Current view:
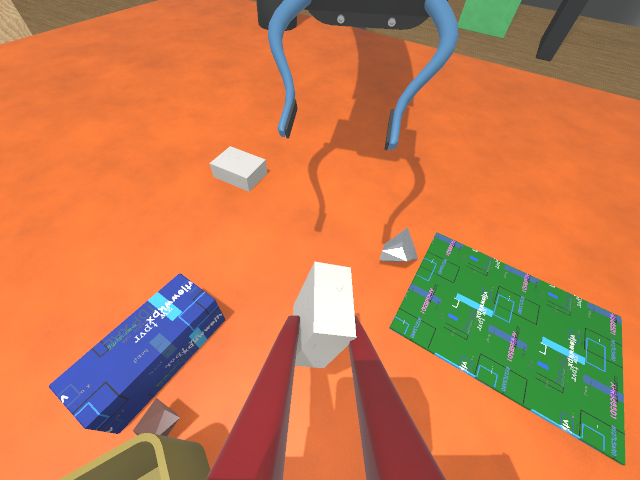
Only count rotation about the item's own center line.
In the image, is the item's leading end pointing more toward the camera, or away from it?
away
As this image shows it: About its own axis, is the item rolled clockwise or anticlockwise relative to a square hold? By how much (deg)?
16 degrees clockwise
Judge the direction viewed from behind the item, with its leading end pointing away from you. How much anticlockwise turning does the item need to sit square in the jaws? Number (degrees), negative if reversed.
16
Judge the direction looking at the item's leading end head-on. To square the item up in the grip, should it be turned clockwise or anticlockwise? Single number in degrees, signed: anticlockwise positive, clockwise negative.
-16
